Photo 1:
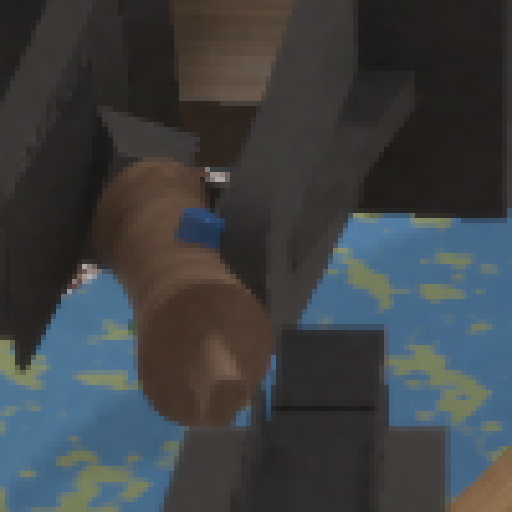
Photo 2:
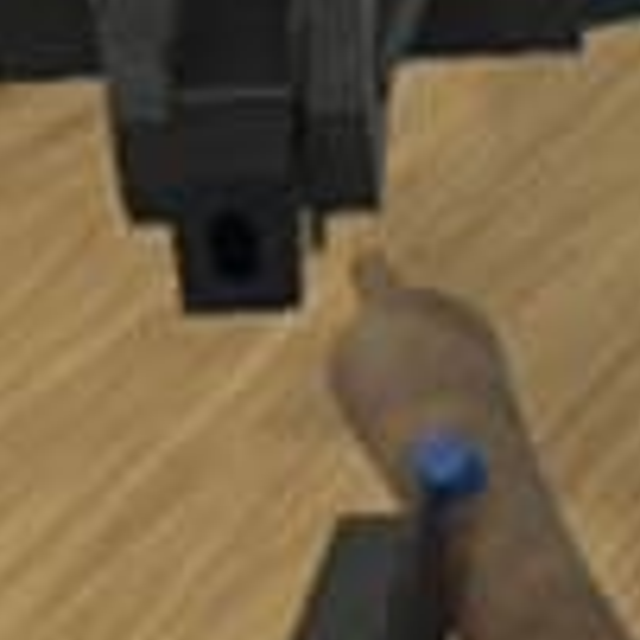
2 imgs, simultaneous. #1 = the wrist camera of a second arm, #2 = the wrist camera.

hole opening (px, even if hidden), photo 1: [335, 382]
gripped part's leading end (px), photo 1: [225, 403]
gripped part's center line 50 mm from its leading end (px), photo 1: [133, 177]
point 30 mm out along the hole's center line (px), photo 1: [356, 183]
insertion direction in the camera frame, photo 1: [0.00, 0.56, -0.83]
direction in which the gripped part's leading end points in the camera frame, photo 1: [0.25, 0.44, -0.86]
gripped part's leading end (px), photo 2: [373, 275]
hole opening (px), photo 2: [234, 247]
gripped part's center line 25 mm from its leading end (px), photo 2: [511, 578]
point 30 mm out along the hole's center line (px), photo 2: [205, 579]
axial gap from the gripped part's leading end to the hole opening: 0.6 mm
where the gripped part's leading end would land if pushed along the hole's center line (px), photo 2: [373, 270]
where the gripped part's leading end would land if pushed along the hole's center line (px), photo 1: [224, 407]
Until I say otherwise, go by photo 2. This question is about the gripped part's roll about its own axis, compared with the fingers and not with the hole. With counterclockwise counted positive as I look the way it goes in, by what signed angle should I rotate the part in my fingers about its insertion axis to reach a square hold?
-20°
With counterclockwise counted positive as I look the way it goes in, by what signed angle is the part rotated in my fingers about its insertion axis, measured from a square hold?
20°
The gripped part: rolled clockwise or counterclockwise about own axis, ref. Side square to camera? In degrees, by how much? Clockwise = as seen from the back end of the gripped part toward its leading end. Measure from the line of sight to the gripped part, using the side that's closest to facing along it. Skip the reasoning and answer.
counterclockwise, 6°
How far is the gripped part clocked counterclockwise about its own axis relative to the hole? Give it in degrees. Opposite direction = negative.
22
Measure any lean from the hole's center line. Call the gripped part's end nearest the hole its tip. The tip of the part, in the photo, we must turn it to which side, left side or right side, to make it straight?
right
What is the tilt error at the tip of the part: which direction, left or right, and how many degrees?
Left, 15°
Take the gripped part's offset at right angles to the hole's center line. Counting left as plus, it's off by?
-7.3 mm
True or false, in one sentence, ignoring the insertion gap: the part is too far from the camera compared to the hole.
True, it is too far from the camera.
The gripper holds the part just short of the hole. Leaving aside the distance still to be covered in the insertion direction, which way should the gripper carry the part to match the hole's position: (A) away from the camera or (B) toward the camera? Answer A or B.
B
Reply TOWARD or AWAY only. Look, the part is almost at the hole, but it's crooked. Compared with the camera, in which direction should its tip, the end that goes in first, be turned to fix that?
AWAY
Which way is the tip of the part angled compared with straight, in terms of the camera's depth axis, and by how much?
Toward the camera, 5°
